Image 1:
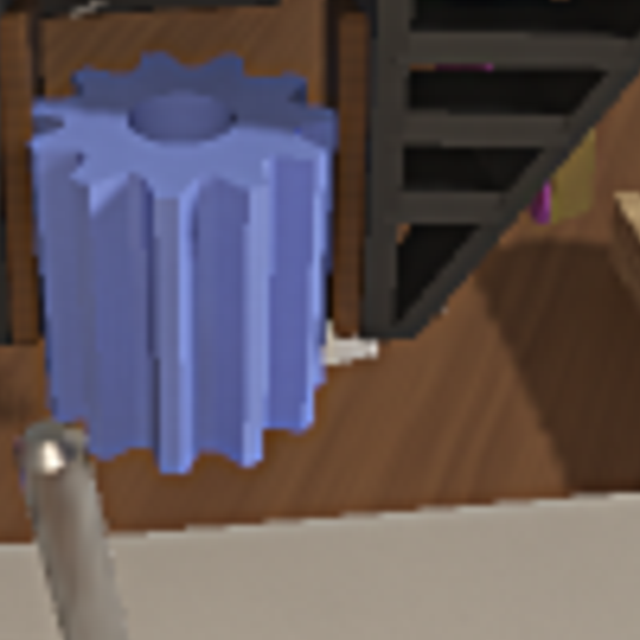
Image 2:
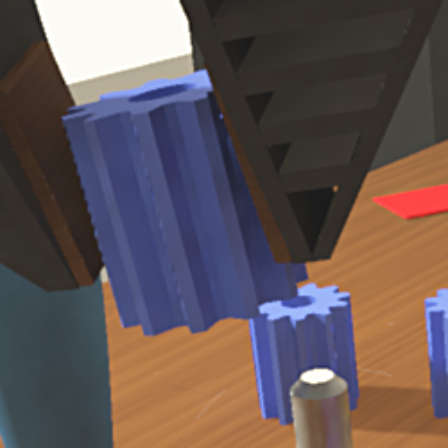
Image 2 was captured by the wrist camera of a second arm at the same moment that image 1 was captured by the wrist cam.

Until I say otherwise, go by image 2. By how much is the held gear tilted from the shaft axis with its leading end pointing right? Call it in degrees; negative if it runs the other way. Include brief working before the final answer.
Leading end at (215, 297)
20 mm back along its center line: (167, 114)
If it were straight, that would be at (189, 111)
The difference has a component of 22.1 px left
At about 9.99 px/mm, that's 22.1 / 9.99 = 2.2 mm
Its top leans asin(2.2 / 20) = 6° that way, so its leading end points right
Answer: 6

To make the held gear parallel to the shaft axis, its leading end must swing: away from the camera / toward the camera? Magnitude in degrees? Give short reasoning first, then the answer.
If it were straight, the held gear would be seen about 71° from end-on
It's seen about 73° from end-on
Its top leans 73 - 71 = 2° away from the camera, so its leading end points toward the camera
Answer: 2° away

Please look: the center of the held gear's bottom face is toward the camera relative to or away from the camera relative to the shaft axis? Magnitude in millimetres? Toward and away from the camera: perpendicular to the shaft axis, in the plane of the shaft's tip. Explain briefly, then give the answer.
Image 2: leading end at (215, 297), shaft at (317, 375)
Image 1: leading end at (184, 384), shaft at (45, 432)
Let g be the gap along the axis, d the offset away from image 2's camera, and s the offset to the right in image 2
s ≈ -9.6 mm
In image 2 it looks 9.5 mm out along the axis: 0.92 g + 0.39 d + 0.02 s = 9.5
In image 1 it looks 1.1 mm out along the axis: 0.77 g - 0.63 d - 0.1 s = 1.1
Solving: g = 7.0 mm, d = 8.3 mm
Answer: 8.3 mm away

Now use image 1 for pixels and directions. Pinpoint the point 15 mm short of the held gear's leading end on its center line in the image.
(182, 211)

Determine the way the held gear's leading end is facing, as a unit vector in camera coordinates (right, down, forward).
[-0.02, 0.74, 0.68]

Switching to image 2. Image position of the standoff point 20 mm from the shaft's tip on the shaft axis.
(297, 187)

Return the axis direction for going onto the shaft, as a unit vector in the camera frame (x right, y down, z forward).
[0.09, 0.92, 0.38]

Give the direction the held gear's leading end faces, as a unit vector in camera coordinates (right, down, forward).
[0.20, 0.91, 0.37]

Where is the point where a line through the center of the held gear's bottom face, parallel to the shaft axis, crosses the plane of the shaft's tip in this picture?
(223, 358)

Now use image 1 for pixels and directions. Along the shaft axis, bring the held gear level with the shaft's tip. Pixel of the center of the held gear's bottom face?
(195, 453)

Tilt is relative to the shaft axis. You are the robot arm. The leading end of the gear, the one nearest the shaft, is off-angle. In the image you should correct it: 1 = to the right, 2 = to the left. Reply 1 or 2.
1
